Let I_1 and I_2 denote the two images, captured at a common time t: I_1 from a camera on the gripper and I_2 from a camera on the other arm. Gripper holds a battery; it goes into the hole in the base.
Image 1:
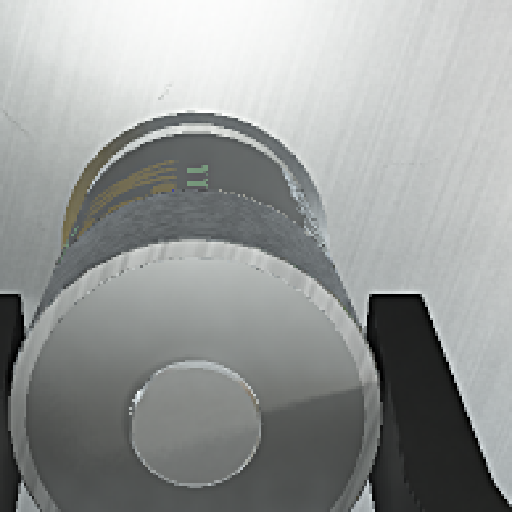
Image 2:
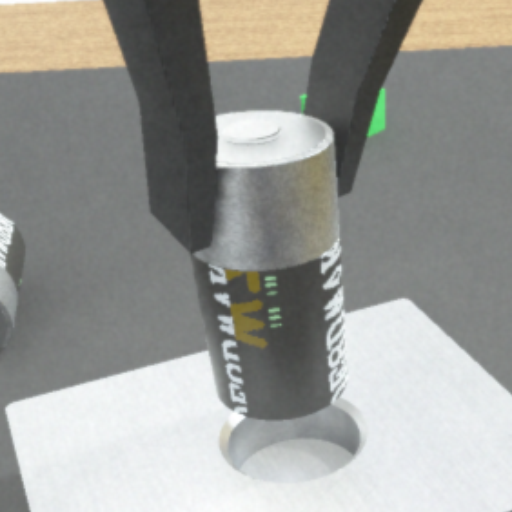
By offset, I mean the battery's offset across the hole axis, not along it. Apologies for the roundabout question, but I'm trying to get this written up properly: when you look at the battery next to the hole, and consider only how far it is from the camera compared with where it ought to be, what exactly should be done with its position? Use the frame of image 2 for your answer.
Move it closer to the camera
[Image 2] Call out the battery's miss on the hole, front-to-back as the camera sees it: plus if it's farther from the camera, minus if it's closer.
+2.0 mm
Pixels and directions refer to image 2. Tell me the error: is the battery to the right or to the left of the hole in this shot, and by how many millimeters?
To the left, 1.4 millimeters
